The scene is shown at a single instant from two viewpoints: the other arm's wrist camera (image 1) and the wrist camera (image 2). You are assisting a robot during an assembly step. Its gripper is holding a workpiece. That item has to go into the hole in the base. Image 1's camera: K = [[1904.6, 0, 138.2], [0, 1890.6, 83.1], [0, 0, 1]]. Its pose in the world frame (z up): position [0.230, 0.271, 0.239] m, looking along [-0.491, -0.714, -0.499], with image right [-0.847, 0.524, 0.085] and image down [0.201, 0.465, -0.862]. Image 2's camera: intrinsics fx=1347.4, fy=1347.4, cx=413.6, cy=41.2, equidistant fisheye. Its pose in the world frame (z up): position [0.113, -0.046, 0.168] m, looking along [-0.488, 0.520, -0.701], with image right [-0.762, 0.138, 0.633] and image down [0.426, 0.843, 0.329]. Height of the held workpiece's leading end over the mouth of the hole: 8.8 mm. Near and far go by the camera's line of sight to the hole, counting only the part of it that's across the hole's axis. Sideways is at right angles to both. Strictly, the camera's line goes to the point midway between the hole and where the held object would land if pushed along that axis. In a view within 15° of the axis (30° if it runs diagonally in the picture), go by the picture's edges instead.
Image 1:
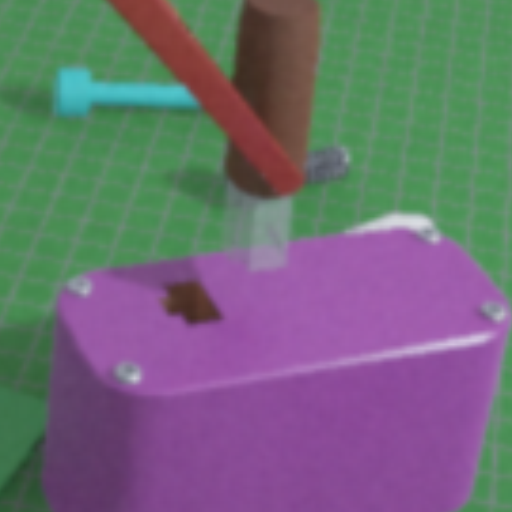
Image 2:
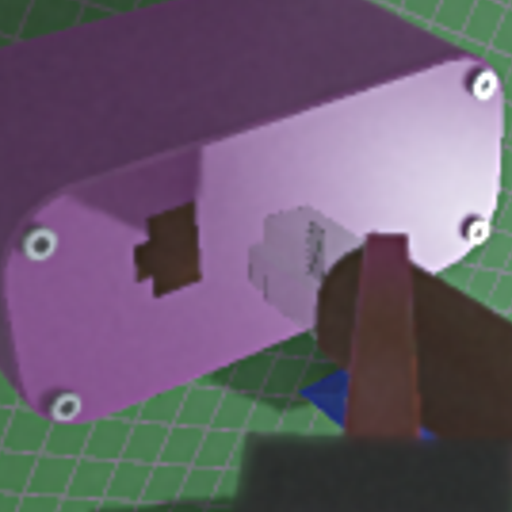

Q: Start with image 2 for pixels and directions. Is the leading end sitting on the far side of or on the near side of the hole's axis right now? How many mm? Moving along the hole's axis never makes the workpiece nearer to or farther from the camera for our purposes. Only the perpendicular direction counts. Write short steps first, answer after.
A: Image 2: leading end at (284, 252), hole at (174, 250)
Image 1: leading end at (255, 252), hole at (193, 302)
Let g be the gap along the axis, d the offset away from image 2's camera, and s the offset downward in image 2
s ≈ -8.6 mm
In image 2 it looks 10.5 mm out along the axis: 0.67 g + 0.74 d + 0.03 s = 10.5
In image 1 it looks 9.9 mm out along the axis: 0.81 g - 0.26 d - 0.53 s = 9.9
Solving: g = 8.7 mm, d = 6.6 mm
=> 6.6 mm to the far side

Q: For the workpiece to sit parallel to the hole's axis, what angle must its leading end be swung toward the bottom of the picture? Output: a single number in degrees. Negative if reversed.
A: -2

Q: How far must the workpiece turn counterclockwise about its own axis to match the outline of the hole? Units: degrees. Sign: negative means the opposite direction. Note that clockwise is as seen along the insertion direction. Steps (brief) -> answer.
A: Across its leading end, its midline runs from (284, 210) to (285, 292)
Matched to the hole, that would run from (281, 211) to (287, 291)
So it's rolled about 4° clockwise
=> 4
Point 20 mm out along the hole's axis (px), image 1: (205, 207)
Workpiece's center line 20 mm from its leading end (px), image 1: (266, 152)
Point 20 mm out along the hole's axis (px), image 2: (263, 326)
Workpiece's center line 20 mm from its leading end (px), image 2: (383, 319)
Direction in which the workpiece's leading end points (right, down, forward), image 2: [-0.63, -0.27, 0.73]
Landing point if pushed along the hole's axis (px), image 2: (246, 222)
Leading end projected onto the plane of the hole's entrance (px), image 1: (249, 293)
